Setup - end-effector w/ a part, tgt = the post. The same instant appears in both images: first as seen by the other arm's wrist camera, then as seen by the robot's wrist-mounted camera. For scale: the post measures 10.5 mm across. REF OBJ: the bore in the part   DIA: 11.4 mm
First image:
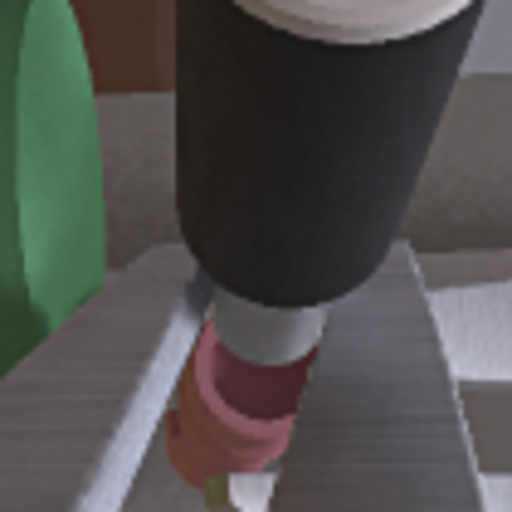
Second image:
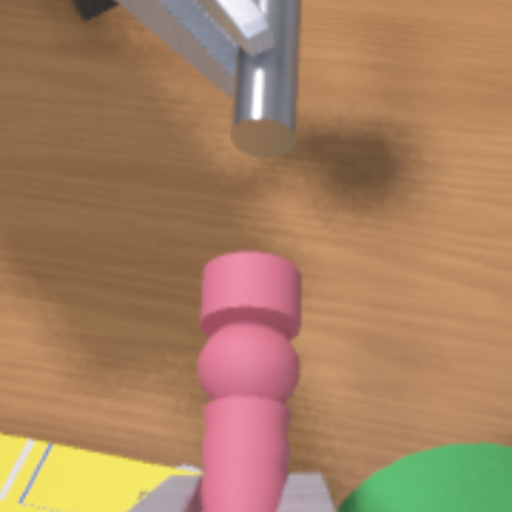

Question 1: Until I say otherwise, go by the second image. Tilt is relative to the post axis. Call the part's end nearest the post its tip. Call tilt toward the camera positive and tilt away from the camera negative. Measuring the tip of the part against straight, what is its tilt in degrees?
+5°

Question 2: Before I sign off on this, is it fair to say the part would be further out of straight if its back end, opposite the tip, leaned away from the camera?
Yes
